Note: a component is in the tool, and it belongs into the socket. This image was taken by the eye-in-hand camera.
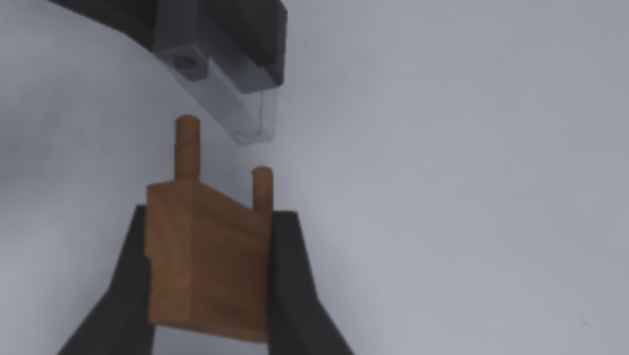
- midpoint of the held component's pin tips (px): [228, 146]
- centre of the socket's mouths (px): [219, 102]
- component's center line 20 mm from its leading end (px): [228, 228]
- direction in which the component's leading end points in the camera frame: [0.01, -0.98, 0.22]
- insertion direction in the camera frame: [0.08, -0.95, 0.30]
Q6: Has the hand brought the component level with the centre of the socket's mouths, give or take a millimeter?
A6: no
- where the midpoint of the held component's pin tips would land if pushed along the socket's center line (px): [232, 94]
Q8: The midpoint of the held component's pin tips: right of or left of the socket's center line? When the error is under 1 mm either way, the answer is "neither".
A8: right
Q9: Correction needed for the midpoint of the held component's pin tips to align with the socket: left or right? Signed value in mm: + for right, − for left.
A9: -3
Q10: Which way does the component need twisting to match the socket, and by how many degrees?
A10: Clockwise, 3°
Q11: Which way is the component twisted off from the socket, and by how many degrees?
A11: Counterclockwise, 3°
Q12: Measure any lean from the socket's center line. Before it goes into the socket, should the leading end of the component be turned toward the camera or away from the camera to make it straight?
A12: away
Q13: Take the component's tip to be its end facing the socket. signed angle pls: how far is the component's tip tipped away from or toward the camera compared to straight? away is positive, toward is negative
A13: -5°
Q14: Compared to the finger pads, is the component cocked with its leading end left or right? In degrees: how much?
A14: 2 degrees left
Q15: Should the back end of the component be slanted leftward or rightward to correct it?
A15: It should be slanted leftward.
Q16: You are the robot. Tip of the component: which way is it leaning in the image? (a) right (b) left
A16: b
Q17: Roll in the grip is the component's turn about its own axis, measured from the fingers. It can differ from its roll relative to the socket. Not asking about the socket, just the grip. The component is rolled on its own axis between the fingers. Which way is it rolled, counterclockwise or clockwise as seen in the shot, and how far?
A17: Counterclockwise, 31°
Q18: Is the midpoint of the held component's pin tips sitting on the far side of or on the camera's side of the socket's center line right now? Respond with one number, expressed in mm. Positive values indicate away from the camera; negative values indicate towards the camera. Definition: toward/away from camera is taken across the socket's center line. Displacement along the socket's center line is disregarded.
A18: -4
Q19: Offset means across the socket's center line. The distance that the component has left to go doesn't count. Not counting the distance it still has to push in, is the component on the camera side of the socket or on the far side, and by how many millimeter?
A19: On the camera side, 4 mm.
